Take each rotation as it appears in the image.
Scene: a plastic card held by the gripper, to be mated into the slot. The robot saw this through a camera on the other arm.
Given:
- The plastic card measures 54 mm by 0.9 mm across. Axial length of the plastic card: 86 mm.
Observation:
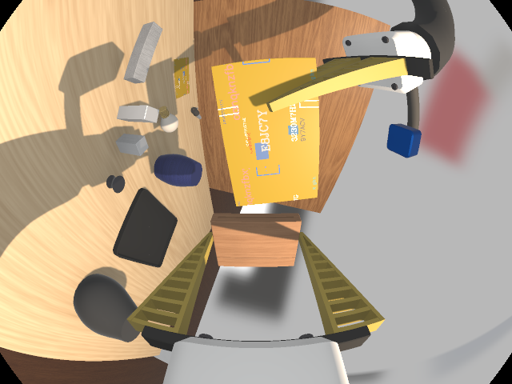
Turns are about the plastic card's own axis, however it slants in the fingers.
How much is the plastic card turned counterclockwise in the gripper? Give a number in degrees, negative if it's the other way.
-19.6
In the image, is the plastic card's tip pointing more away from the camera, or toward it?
Away
